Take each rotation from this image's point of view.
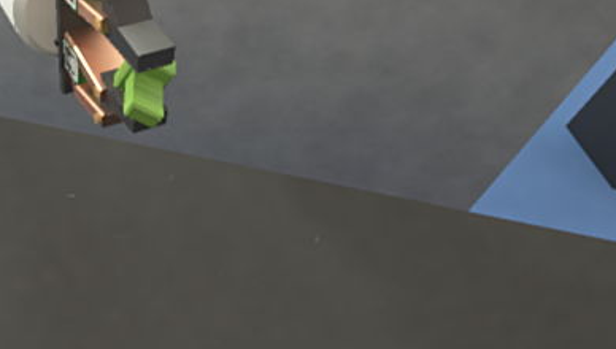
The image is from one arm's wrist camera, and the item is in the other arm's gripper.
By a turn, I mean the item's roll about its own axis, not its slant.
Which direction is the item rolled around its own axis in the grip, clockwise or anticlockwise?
Clockwise
